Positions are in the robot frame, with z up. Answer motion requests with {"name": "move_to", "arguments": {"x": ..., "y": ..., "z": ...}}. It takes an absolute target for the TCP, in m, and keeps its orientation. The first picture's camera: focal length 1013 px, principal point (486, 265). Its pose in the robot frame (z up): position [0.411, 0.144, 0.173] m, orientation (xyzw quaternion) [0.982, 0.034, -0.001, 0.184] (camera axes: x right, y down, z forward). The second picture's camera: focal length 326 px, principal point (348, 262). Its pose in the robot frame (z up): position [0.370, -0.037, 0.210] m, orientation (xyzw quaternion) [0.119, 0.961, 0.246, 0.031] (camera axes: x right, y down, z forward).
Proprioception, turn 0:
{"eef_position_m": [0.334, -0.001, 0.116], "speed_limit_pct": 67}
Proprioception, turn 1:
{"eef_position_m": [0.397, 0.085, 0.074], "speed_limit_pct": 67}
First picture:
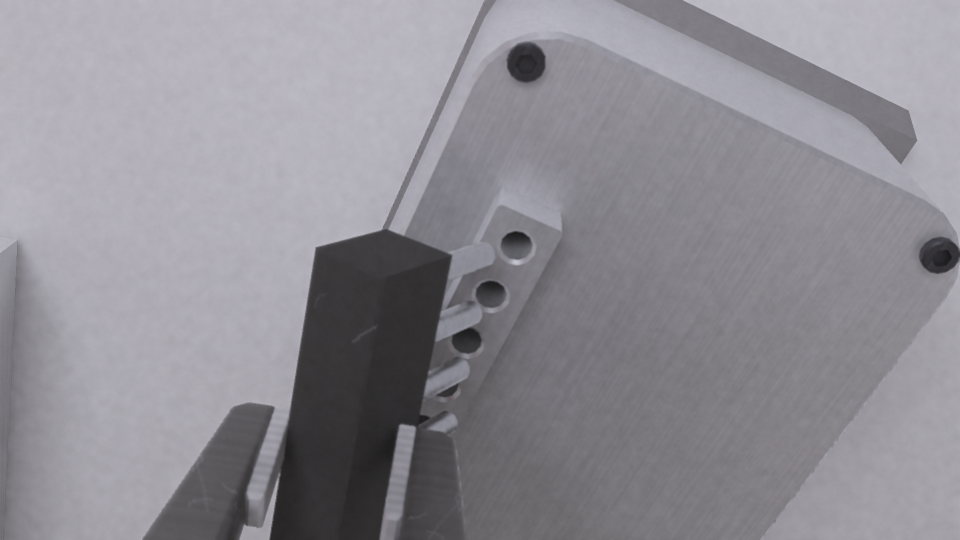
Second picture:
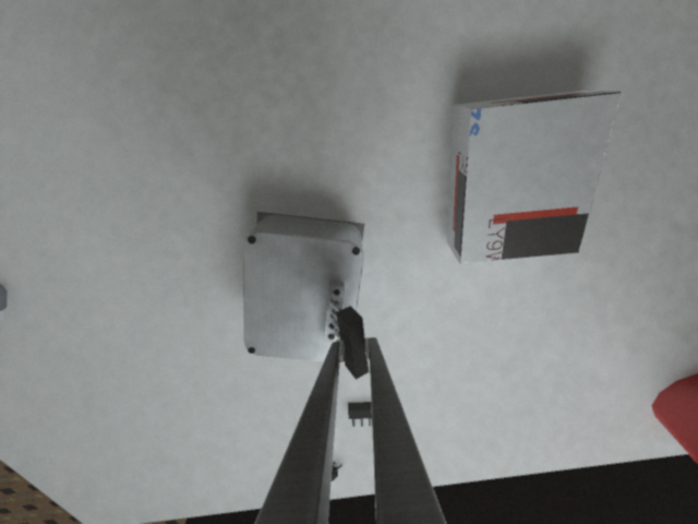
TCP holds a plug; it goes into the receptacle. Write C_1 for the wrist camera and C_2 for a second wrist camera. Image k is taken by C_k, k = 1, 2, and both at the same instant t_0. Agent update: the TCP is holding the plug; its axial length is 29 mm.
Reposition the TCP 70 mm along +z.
{"name": "move_to", "arguments": {"x": 0.397, "y": 0.085, "z": 0.144}}
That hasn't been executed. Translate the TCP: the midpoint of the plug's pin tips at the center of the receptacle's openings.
{"name": "move_to", "arguments": {"x": 0.398, "y": 0.085, "z": 0.067}}
